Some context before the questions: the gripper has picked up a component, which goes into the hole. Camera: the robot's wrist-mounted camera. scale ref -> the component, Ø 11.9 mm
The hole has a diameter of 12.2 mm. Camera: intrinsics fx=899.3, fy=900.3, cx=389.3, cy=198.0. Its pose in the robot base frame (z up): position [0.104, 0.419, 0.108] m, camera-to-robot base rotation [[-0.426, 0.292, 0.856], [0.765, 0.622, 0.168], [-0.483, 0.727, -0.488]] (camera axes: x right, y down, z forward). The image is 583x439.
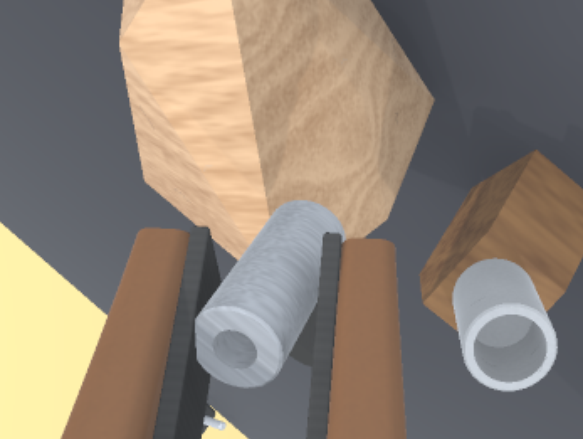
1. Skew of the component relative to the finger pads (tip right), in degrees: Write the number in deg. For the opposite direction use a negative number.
13
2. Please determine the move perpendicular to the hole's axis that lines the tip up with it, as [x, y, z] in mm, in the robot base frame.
[-2.1, 39.3, -2.4]
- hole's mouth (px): (510, 348)
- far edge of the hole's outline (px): (512, 382)
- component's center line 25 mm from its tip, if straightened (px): (289, 298)
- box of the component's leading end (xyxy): [268, 200, 345, 271]
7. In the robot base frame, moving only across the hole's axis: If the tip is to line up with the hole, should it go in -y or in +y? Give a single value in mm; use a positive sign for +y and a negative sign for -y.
39.3
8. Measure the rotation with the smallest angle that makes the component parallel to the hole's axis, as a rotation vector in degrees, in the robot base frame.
[-2, -18, -2]
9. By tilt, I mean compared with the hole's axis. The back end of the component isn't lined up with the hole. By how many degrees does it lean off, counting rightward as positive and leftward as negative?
-14°
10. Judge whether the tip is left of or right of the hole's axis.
left
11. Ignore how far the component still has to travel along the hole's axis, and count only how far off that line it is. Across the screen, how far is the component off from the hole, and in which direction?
30.0 mm to the left
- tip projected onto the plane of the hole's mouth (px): (312, 215)
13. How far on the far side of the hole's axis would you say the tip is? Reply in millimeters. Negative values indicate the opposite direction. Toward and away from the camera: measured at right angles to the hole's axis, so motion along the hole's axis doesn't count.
-25.6
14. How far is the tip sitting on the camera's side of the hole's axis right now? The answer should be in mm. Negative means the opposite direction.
25.6
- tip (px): (306, 236)
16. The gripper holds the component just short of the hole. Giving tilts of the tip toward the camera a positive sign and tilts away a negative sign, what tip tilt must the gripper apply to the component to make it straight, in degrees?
-11°
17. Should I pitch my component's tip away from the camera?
Yes.
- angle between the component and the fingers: 30 deg
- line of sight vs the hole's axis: 25 deg
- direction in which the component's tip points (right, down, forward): [0.23, -0.45, 0.87]
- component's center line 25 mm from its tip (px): (244, 334)
